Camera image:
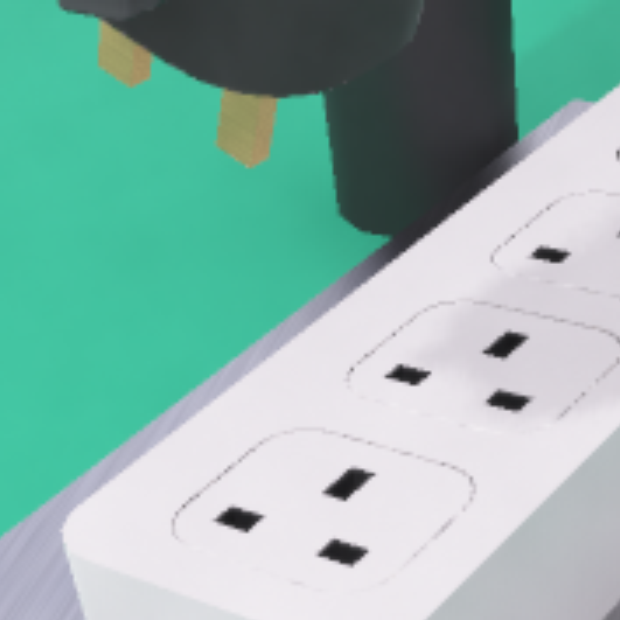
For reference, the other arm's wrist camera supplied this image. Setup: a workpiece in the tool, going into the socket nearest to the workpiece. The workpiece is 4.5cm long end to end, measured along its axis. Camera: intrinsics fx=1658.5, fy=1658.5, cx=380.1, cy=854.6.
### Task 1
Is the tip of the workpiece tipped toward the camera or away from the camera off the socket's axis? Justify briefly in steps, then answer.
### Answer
If it were straight, the workpiece would be seen about 70° from end-on
It's seen about 57° from end-on
Its upper end leans 70 - 57 = 13° toward the camera, so its tip points away from the camera
So: Away
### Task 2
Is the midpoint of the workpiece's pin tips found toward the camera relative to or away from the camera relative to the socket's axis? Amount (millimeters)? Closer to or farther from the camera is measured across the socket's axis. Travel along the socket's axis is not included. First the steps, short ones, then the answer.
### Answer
Tip at (226, 90), socket at (323, 505)
Gap along the axis ≈ 68.5 mm
Pushed straight in, it lands at (295, 496)
Its miss has a component of 13.3 px away from the camera
Scale that way ≈ 3.25 px/mm
Offset = 13.3 / 3.25 = 4.1 mm
So: Away, 4.1 mm
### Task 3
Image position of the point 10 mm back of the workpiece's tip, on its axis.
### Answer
(234, 24)
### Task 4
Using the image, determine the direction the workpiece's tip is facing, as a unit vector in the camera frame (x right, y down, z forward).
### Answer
[-0.20, 0.53, 0.82]
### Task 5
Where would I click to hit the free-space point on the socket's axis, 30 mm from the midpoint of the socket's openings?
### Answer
(298, 345)
